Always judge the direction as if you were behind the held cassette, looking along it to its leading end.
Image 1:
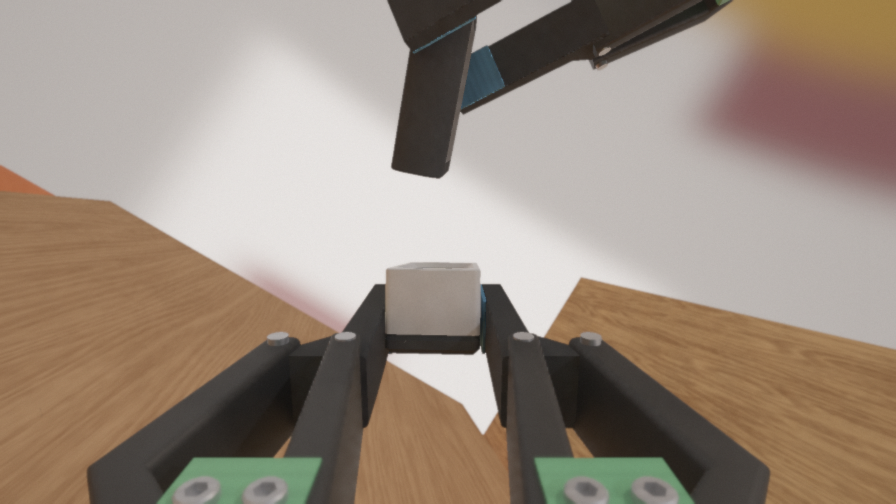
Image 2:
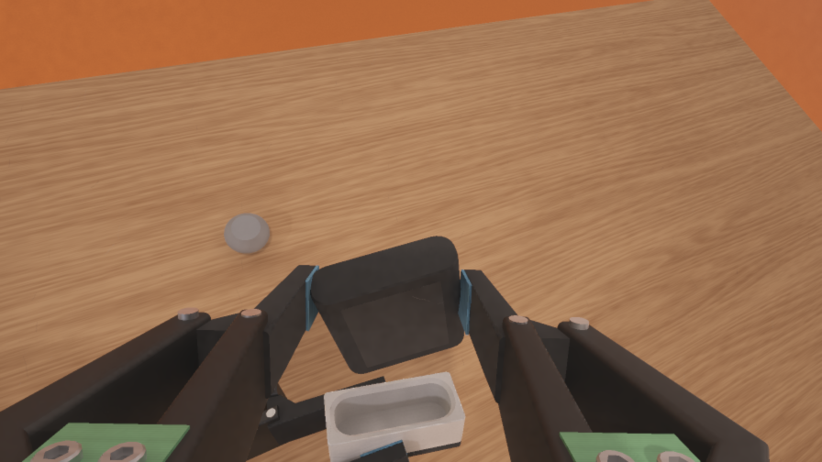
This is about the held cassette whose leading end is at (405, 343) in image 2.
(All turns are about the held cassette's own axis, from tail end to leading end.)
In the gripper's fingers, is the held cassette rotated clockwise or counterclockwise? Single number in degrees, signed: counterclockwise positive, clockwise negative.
14
